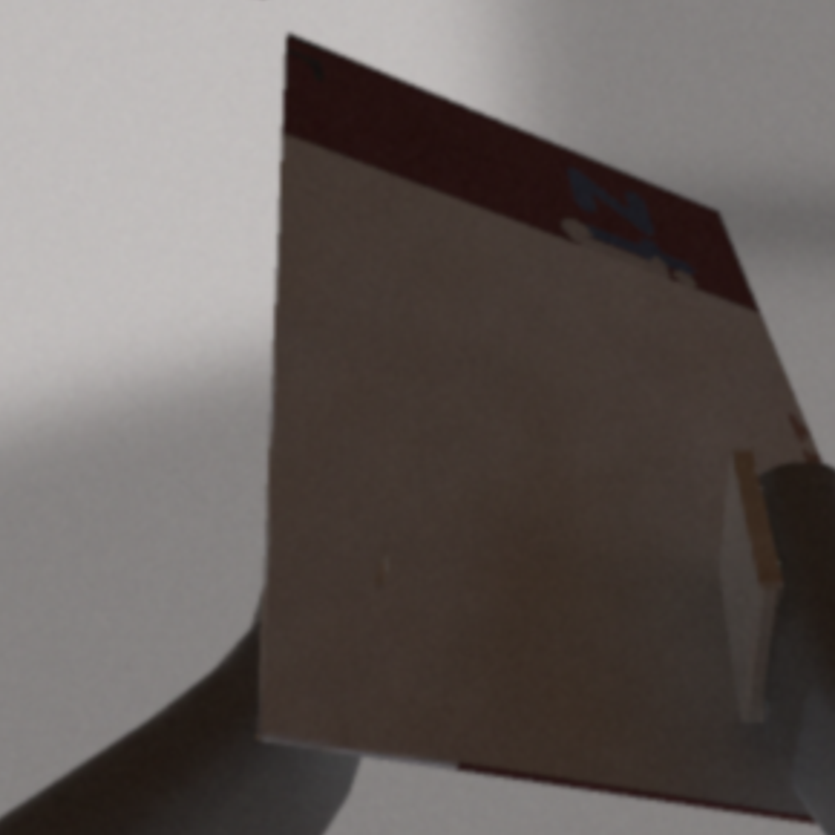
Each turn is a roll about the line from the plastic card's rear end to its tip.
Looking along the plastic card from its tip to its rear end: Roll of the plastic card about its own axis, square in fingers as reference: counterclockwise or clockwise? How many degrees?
28° counterclockwise
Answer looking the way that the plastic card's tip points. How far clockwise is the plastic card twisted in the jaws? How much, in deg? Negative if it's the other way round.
28
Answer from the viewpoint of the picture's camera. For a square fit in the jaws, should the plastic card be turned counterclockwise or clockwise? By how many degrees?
28° counterclockwise
